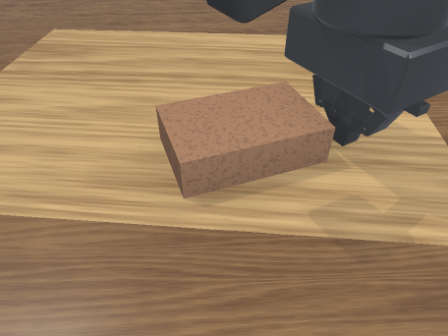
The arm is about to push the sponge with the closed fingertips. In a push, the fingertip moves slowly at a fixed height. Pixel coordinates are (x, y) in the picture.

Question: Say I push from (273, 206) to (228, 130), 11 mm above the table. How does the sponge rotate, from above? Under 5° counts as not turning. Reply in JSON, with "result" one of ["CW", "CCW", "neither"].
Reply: {"result": "CW"}
